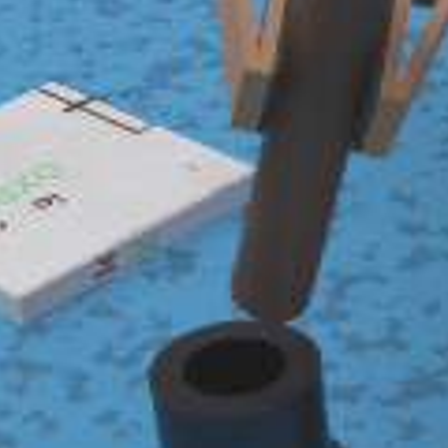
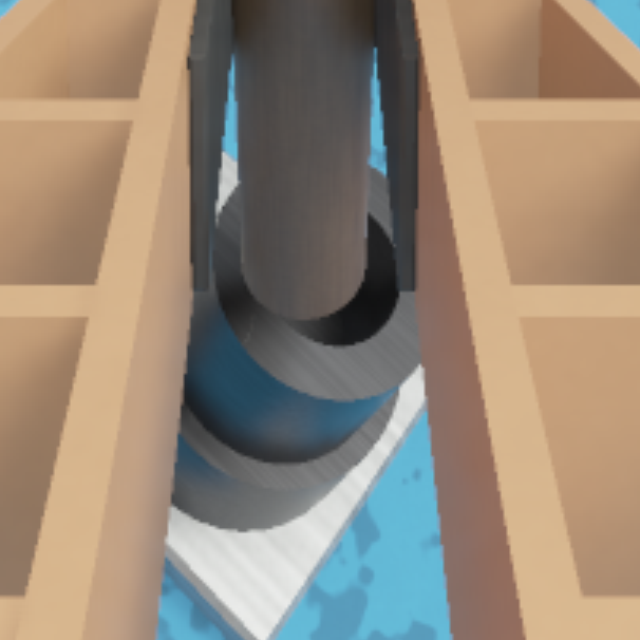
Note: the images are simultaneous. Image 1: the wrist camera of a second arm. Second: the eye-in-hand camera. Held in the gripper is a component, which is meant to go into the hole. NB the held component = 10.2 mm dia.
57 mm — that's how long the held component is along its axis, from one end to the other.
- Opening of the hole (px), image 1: (234, 366)
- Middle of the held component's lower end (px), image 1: (269, 293)
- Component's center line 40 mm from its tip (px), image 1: (333, 34)
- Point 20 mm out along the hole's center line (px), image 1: (215, 227)
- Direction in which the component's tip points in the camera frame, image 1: [-0.13, 0.76, 0.64]
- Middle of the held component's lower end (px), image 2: (303, 260)
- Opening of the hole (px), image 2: (330, 267)
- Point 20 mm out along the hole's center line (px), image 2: (408, 165)
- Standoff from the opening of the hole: 0.008 m
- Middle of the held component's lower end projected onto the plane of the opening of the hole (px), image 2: (275, 299)
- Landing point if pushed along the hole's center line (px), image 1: (276, 349)

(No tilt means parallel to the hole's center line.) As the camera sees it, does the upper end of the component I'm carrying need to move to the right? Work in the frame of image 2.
Yes

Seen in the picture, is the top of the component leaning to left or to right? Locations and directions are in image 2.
left

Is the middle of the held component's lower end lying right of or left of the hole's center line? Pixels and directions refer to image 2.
Left

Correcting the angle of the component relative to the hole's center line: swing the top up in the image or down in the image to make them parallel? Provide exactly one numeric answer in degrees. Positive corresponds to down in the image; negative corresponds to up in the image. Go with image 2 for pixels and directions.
+10

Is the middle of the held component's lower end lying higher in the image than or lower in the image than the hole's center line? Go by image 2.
Lower

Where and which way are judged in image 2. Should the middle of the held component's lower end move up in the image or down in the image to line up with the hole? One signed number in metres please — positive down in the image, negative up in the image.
-0.003

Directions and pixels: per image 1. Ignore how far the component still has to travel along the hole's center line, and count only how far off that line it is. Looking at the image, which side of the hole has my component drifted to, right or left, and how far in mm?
Right, 5 mm

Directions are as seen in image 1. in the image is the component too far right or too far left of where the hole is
too far right
